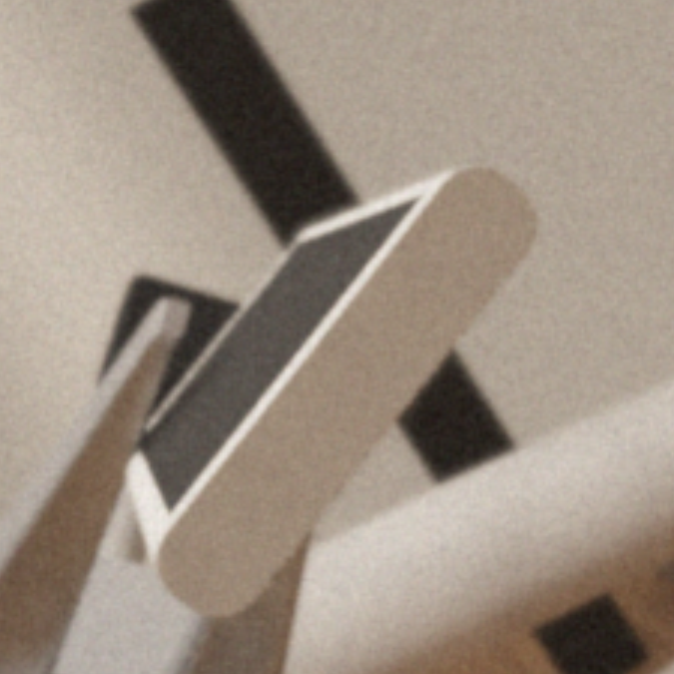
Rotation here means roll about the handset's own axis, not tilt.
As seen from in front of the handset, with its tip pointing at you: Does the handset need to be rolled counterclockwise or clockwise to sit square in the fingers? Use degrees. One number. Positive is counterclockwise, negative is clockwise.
21

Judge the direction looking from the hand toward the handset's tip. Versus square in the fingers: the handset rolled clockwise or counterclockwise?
counterclockwise

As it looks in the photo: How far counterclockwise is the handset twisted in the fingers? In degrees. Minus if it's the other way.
-21
